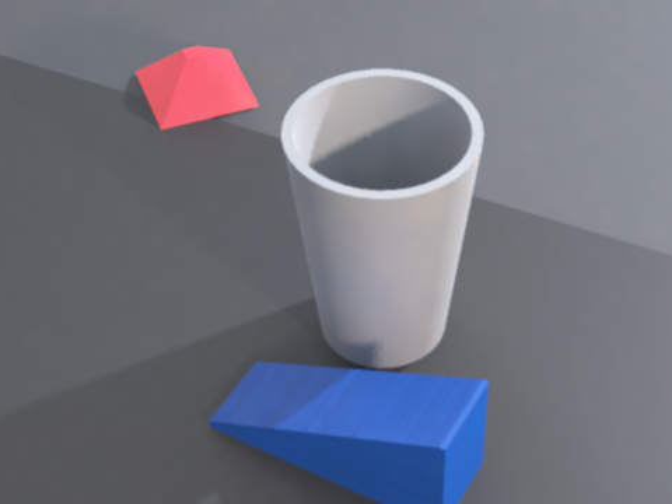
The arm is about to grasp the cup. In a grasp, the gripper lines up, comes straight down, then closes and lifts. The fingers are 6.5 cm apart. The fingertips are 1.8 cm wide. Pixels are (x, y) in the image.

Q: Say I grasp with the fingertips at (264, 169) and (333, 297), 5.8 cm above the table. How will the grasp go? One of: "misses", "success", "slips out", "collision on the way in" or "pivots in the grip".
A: slips out
